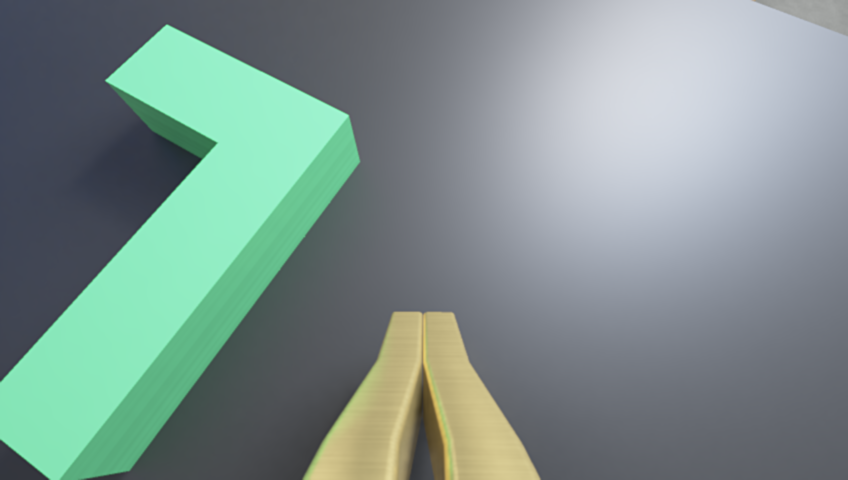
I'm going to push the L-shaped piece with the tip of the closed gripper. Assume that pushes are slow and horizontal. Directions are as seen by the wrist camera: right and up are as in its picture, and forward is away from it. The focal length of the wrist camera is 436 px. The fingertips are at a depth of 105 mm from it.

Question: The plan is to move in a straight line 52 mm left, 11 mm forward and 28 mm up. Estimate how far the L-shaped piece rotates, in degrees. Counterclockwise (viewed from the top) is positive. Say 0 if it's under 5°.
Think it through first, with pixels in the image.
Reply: The push goes from (422, 341) to (226, 226).
In the image, it goes mostly left.
The center of mass is at (208, 211). Projected to the push's height, it's at (211, 214).
The push's line passes through the center of mass.
Pushing left, through the center of mass, slides it with almost no turn.
Answer: 0

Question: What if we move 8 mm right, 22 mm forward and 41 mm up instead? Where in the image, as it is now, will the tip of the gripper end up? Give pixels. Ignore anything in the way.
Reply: (451, 183)
